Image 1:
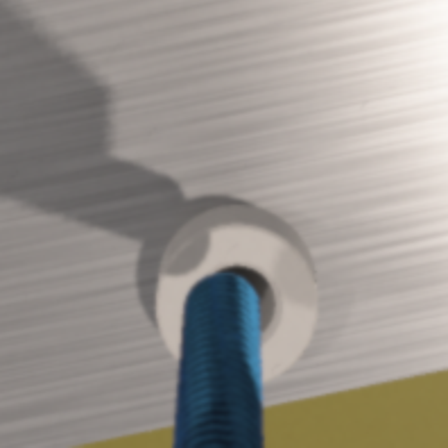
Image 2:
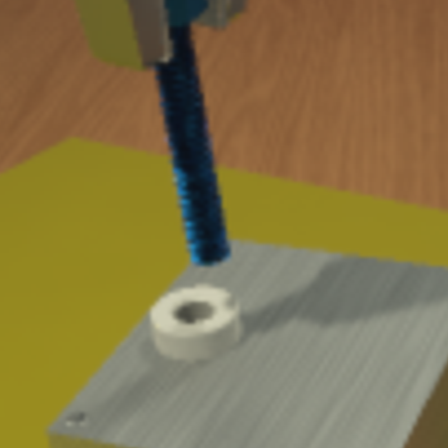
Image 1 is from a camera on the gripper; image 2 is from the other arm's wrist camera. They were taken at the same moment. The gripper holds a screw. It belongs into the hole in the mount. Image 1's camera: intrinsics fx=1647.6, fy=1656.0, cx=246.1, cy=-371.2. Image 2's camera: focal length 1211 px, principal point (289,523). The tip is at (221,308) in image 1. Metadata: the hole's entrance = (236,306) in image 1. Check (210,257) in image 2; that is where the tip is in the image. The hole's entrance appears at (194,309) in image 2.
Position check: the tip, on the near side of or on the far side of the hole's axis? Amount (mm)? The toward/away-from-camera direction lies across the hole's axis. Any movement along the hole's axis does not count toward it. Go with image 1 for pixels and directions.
6.1 mm to the near side

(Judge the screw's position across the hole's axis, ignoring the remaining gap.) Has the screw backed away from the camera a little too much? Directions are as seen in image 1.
No

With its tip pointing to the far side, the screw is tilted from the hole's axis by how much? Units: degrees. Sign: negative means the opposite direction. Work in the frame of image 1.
-3

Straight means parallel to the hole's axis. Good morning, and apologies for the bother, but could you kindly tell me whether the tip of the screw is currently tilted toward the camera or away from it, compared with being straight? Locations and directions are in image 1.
Toward

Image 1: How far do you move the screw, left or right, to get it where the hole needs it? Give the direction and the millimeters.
2.0 mm right

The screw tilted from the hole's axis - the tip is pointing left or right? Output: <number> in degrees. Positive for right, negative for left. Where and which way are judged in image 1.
0
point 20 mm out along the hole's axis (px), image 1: (236,374)
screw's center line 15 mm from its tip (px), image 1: (220,368)
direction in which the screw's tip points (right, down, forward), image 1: [0.00, -0.06, 1.00]
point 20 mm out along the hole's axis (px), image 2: (182,236)
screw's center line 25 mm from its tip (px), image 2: (192,157)
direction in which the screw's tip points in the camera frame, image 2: [0.12, 0.76, 0.64]
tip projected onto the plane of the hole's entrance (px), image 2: (218,311)
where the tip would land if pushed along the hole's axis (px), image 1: (222,261)

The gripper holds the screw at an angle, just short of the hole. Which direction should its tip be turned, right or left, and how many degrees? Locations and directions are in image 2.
Left, 2 degrees

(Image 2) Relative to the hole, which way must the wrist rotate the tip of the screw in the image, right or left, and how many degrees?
Left, 2 degrees
